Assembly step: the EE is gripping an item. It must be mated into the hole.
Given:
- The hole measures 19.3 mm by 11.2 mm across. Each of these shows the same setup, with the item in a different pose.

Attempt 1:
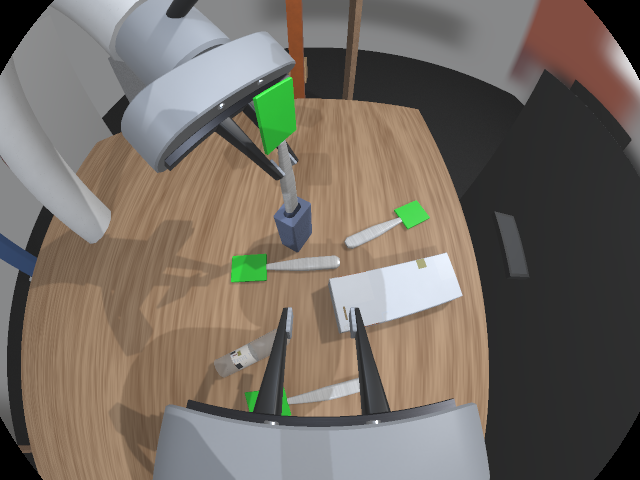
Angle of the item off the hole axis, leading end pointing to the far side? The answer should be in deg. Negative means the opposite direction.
0
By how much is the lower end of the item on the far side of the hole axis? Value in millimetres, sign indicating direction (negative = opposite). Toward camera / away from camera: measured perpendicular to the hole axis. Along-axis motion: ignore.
0.0
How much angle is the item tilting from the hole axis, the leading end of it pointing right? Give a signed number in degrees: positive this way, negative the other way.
0
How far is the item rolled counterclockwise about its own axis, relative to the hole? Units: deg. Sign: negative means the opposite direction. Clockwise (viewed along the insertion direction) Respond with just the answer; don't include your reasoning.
0
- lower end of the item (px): [292, 209]
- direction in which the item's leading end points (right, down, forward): [0.00, 0.43, 0.90]

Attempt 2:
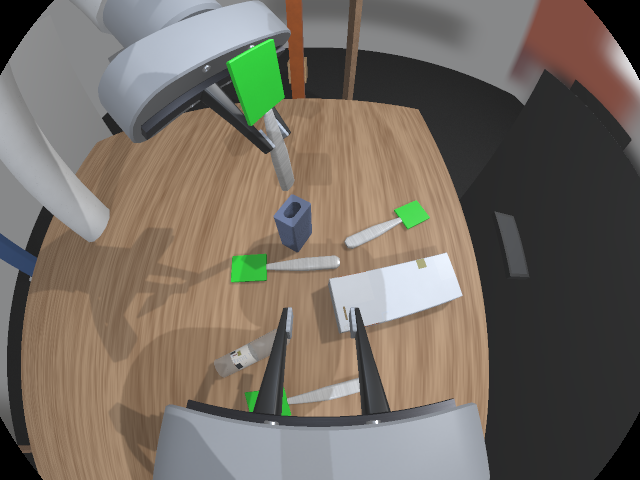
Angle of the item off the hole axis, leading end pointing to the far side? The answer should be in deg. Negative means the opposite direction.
4
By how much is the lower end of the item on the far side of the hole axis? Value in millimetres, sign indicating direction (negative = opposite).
5.7
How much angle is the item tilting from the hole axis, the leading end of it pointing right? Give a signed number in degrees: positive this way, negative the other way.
4
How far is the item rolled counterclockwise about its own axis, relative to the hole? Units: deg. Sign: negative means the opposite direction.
0
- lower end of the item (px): [288, 187]
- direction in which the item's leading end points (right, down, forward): [0.05, 0.35, 0.94]

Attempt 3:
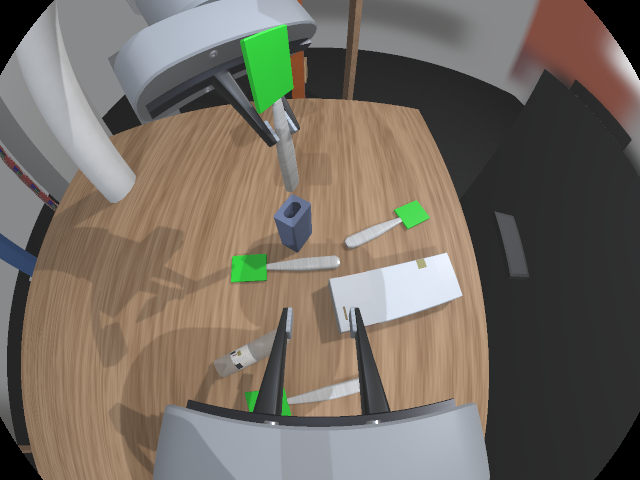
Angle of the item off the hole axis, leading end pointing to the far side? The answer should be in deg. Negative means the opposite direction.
1
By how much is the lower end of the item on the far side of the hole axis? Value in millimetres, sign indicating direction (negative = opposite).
-3.0
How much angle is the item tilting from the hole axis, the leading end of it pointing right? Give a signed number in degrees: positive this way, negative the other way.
2
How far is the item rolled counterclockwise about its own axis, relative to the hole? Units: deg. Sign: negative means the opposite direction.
3
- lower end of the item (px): [292, 188]
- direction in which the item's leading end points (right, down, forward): [0.03, 0.41, 0.91]

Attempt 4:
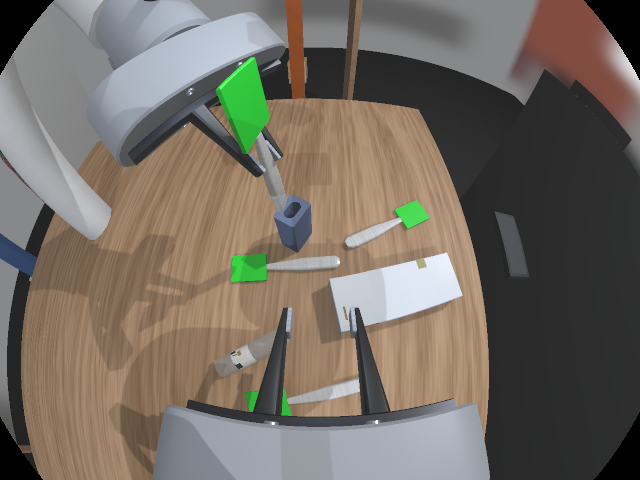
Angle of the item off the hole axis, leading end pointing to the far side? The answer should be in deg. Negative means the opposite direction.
4
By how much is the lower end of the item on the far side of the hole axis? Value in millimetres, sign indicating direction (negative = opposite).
-8.7
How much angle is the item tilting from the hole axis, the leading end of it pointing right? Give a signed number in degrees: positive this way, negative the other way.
4
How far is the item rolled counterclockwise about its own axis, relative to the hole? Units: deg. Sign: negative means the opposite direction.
16
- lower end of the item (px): [282, 206]
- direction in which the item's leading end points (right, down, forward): [0.04, 0.35, 0.94]

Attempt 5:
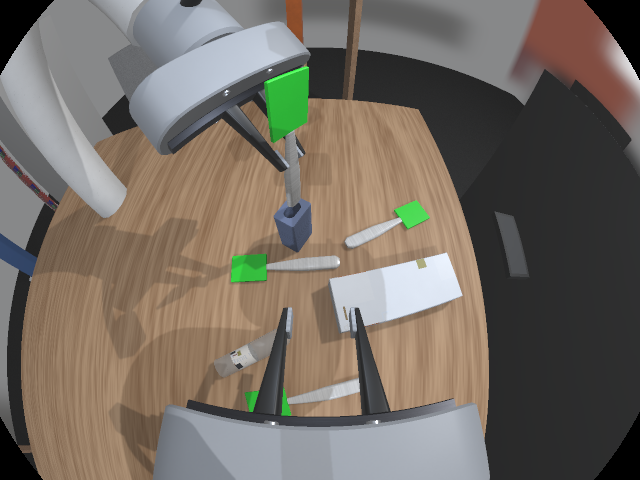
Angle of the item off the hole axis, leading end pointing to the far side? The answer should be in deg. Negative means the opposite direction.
1
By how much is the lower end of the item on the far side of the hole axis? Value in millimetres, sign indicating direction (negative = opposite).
0.8
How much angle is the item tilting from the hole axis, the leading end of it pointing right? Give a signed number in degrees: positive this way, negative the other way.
-3
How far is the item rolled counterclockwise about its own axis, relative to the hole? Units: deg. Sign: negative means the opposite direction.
-8
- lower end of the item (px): [294, 203]
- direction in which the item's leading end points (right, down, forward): [-0.05, 0.43, 0.90]

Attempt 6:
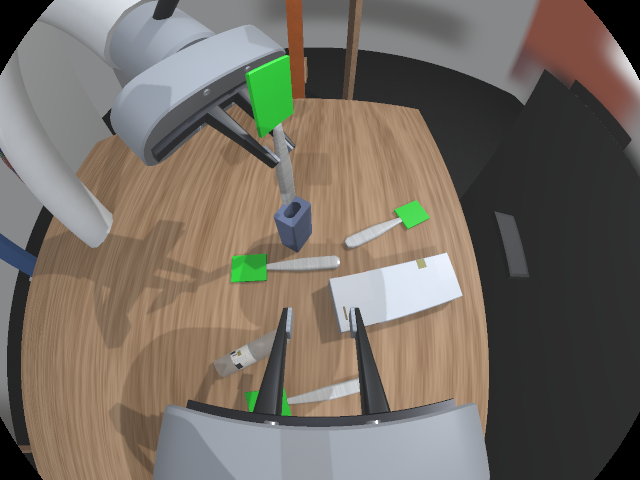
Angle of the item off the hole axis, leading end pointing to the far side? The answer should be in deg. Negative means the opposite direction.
0
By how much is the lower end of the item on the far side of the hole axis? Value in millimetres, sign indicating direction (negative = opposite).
-1.2
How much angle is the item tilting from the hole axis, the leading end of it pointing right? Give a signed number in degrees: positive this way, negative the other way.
0
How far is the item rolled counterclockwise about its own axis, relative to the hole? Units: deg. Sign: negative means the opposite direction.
0
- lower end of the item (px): [289, 201]
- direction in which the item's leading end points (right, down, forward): [-0.01, 0.43, 0.90]

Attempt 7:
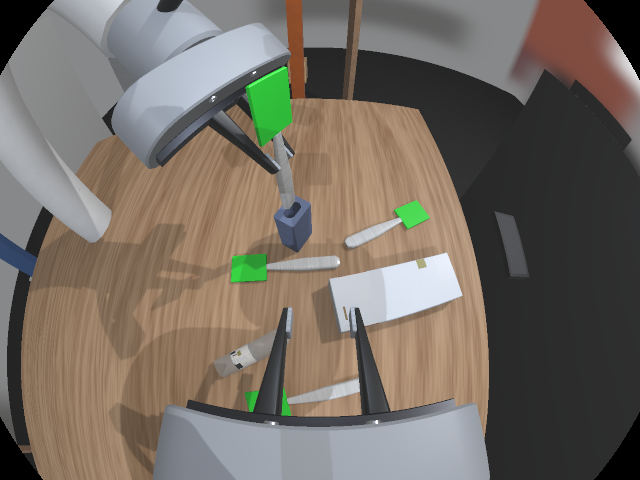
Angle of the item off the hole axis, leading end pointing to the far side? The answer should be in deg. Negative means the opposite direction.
0
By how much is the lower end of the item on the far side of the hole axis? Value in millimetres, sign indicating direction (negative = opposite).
-0.3
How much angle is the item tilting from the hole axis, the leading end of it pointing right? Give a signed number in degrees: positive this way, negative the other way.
0
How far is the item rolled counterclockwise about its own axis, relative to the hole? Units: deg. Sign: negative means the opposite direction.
0
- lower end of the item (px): [289, 205]
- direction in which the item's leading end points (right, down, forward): [0.00, 0.43, 0.90]

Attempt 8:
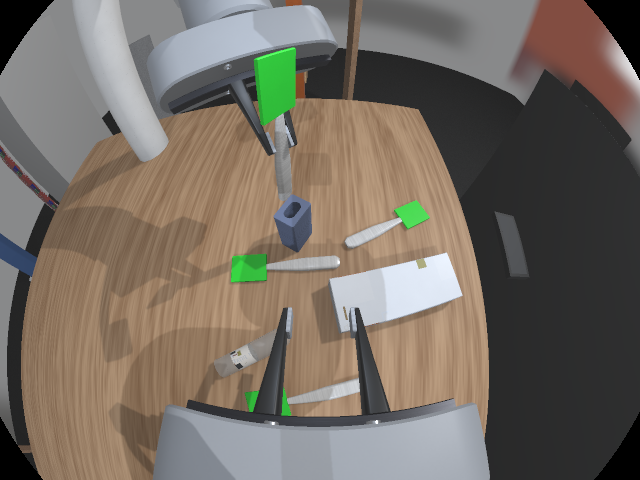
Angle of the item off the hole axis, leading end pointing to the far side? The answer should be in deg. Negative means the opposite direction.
-3
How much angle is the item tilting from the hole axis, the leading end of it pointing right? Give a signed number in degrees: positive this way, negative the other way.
-4
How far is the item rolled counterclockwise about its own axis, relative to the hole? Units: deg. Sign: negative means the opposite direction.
0
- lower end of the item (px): [285, 197]
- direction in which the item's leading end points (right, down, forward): [-0.05, 0.48, 0.88]
